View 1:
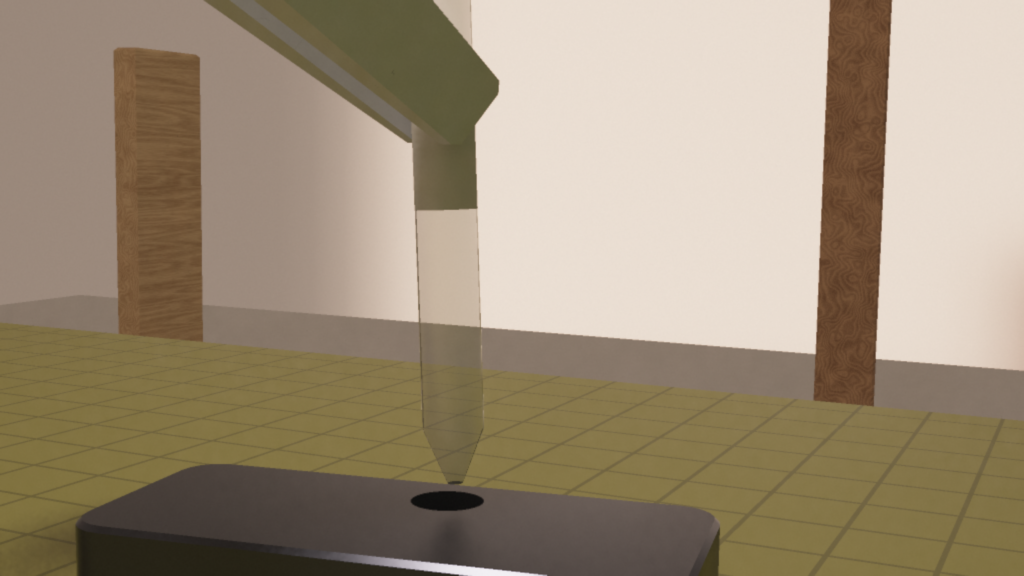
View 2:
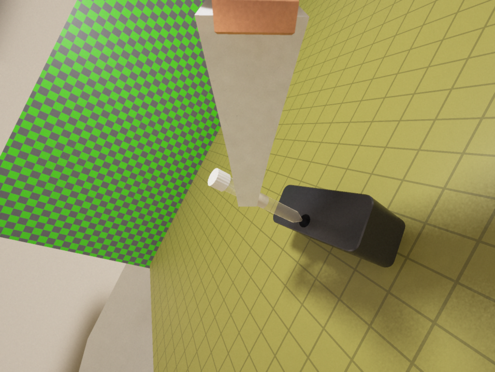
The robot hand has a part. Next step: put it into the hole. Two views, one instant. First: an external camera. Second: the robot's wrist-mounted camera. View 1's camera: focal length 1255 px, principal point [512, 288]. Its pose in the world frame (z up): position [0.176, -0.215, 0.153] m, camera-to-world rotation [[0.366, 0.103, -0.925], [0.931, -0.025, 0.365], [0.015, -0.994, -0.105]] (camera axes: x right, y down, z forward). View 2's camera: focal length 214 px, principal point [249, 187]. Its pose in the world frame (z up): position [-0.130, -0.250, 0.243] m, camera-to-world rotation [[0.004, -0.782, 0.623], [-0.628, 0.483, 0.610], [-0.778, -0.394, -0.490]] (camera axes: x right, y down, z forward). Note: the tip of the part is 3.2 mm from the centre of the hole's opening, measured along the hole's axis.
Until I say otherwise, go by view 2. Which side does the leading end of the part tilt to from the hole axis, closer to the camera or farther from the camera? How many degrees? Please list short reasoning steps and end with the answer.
Leading end at [301, 220]
50 mm back along its center line: [262, 201]
If it were straight, that would be at [260, 200]
The difference has a component of 1.6 px closer to the camera
At about 0.69 px/mm, that's 1.6 / 0.69 = 2.3 mm
Its rear end leans asin(2.3 / 50) = 3° that way, so its leading end points farther from the camera
So: 3° farther
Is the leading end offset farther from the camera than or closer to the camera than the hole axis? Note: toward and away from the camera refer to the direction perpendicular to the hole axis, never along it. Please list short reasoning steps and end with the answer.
View 2: leading end at [301, 220], hole at [304, 220]
View 1: leading end at [455, 482], hole at [447, 500]
Let g be the gap along the axis, d the offset away from view 2's camera, and s the offset downward in view 2
s ≈ 0.8 mm
In view 2 it looks 3.0 mm out along the axis: 0.69 g + 0.72 d = 3.0
In view 1 it looks 3.1 mm out along the axis: 0.96 g - 0.11 d + 0.24 s = 3.1
Solving: g = 3.2 mm, d = 1.1 mm
So: Farther
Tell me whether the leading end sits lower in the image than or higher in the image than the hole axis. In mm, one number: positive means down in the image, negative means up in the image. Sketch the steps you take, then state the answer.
Leading end at [301, 220], hole at [304, 220]
Gap along the axis ≈ 3.2 mm
Pushed straight in, it lands at [303, 221]
Its miss has a component of 0.8 px down in the image
Scale that way ≈ 1.07 px/mm
Offset = 0.8 / 1.07 = 0.7 mm
So: 0.7
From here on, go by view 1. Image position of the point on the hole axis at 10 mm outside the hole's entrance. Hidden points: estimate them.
[447, 445]
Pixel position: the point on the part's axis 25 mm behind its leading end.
[450, 341]
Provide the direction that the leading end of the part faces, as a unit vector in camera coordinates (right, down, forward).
[0.03, 1.00, 0.09]
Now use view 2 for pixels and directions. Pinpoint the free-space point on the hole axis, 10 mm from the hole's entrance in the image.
[297, 217]
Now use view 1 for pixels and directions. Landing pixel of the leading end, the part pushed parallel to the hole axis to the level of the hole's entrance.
[455, 500]
